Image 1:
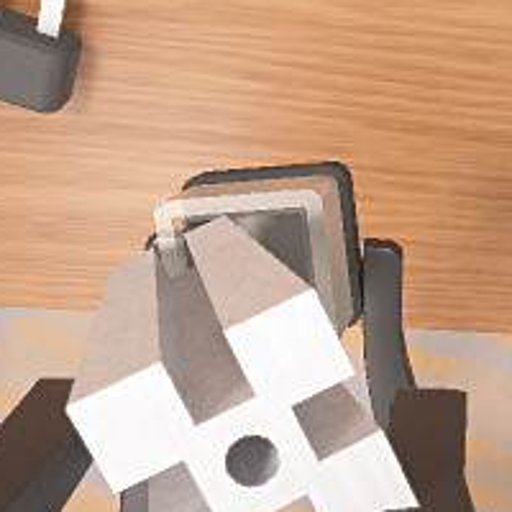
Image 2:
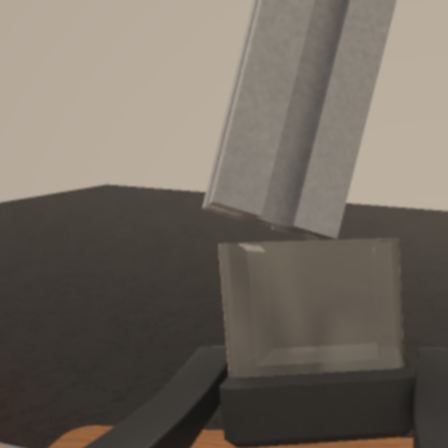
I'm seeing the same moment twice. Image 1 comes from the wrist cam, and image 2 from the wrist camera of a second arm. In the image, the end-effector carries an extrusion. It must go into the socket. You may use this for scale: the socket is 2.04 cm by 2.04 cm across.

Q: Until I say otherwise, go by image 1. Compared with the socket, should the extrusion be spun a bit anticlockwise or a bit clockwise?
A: clockwise

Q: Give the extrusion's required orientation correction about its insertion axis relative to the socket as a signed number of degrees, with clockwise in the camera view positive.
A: 18°

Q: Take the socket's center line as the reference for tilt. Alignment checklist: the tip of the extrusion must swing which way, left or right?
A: right

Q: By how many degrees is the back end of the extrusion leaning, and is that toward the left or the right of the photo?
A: 17°, toward the right.

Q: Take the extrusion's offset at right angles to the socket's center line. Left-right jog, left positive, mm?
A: -7.9 mm

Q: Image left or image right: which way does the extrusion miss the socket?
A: Image left

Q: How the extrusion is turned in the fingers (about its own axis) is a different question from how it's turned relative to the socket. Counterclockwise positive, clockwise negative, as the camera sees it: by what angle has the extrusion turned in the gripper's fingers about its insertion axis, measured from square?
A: 26°

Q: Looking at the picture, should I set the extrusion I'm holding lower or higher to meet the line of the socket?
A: higher

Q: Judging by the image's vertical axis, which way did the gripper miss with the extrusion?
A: Down

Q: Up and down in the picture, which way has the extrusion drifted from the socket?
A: Down

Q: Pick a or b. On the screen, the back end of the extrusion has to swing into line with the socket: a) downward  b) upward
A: a

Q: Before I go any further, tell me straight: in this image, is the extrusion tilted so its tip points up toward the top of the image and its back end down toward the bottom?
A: No

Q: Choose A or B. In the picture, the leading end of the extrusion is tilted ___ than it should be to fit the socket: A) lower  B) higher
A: A
